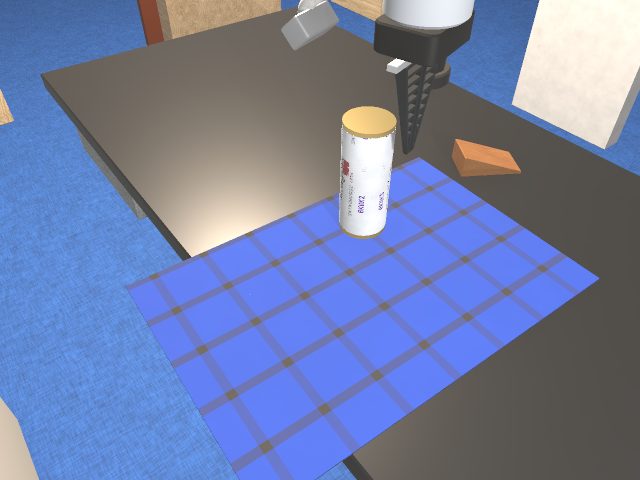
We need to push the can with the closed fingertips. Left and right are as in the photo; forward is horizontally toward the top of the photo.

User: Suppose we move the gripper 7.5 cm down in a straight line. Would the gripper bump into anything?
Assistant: No
